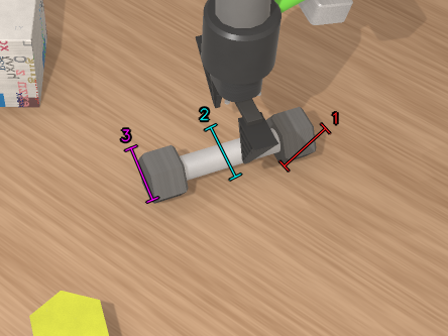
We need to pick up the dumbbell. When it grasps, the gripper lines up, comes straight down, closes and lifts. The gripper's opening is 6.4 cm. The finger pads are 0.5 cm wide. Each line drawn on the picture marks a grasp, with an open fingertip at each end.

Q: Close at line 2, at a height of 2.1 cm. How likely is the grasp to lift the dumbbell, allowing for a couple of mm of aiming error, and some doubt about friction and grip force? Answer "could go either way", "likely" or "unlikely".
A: likely
